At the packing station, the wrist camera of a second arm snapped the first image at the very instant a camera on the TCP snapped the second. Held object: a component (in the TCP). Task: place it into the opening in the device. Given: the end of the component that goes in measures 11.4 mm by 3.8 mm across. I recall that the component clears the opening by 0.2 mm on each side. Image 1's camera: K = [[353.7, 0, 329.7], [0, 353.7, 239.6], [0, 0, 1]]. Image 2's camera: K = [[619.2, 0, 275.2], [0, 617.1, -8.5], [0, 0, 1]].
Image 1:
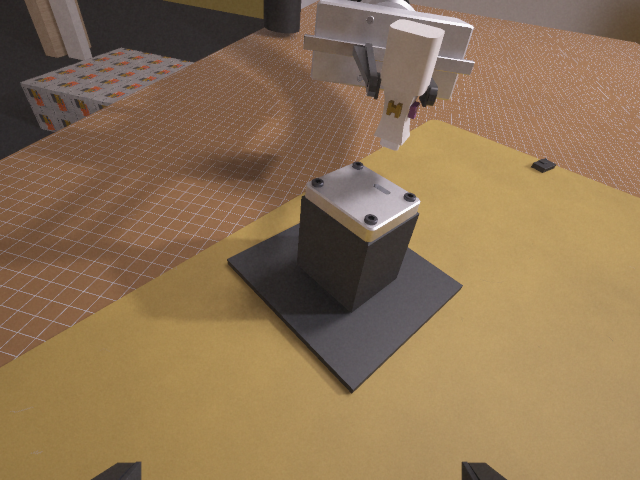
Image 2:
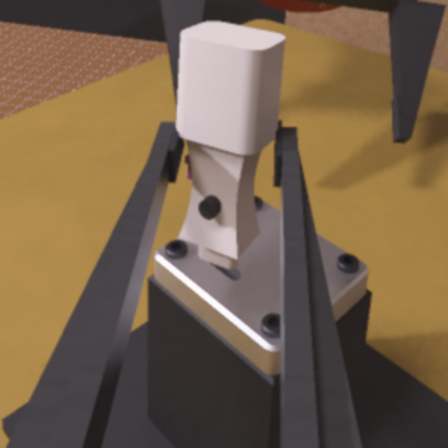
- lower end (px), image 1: (389,146)
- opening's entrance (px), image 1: (381,189)
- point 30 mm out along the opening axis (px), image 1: (393,140)
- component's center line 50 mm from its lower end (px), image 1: (411,53)
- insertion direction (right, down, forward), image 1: [-0.11, 0.73, 0.67]
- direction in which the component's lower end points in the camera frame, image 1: [-0.09, 0.68, 0.73]
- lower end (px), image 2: (218,260)
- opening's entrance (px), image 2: (226,268)
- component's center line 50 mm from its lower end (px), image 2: (230,76)
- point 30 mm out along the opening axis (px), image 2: (230,179)
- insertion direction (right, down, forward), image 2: [-0.06, 0.96, 0.29]
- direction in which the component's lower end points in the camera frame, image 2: [-0.08, 0.98, 0.20]
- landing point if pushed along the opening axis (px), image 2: (216,314)
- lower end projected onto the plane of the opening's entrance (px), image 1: (382,173)
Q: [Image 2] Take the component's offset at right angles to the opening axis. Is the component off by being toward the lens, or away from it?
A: Toward the lens, 17 mm.
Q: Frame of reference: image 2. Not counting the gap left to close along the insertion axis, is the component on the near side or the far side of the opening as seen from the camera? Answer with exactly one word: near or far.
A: near
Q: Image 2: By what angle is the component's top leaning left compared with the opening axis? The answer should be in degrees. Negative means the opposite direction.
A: -1.2
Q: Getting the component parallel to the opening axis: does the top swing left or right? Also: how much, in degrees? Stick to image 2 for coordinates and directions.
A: left, 1.2 deg
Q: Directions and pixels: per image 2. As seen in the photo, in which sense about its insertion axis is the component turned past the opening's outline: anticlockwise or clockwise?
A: anticlockwise
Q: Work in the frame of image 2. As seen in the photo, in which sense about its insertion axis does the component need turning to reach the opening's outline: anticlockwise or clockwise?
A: clockwise
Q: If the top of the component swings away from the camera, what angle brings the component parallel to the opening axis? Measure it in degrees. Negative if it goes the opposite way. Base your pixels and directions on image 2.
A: -4.9
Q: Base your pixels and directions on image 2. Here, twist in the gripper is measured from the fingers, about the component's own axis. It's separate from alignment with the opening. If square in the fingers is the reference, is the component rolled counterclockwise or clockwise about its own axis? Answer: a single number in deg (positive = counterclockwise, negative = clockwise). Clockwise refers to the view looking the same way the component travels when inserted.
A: -24.8
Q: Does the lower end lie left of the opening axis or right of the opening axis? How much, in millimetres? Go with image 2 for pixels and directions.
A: left, 2 mm
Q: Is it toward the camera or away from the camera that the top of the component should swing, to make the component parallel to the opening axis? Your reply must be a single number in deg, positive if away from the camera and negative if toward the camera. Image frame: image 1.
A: 5.1
